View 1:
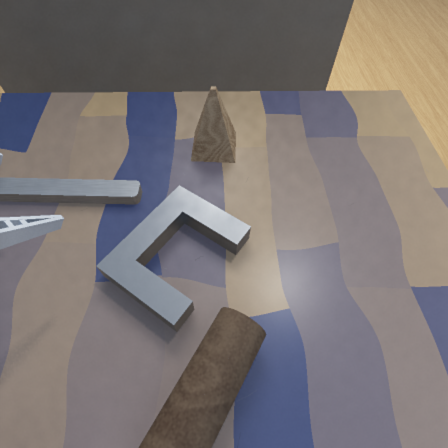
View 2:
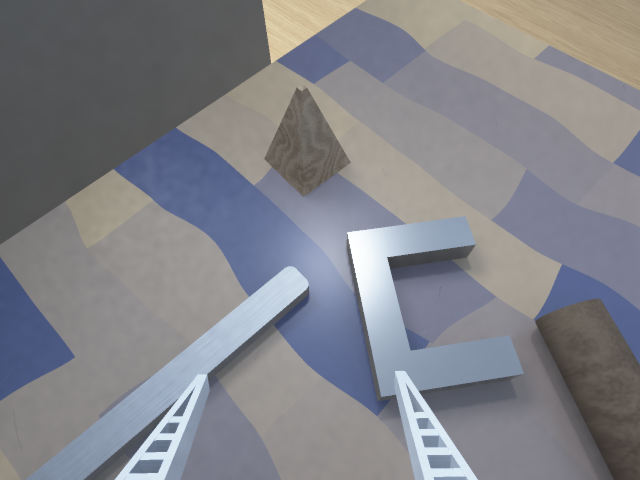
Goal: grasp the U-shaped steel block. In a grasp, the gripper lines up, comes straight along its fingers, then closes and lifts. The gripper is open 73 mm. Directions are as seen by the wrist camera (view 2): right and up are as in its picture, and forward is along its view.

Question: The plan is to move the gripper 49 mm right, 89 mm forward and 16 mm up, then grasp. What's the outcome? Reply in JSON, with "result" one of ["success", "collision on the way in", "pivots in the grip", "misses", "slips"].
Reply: {"result": "success"}

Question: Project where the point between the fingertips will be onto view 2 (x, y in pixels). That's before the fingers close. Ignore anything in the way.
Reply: (389, 303)

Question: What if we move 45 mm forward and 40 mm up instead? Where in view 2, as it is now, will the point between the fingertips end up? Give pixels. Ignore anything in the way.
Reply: (305, 269)

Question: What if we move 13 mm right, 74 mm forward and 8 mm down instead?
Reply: (329, 349)

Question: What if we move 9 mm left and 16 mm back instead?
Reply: (273, 396)
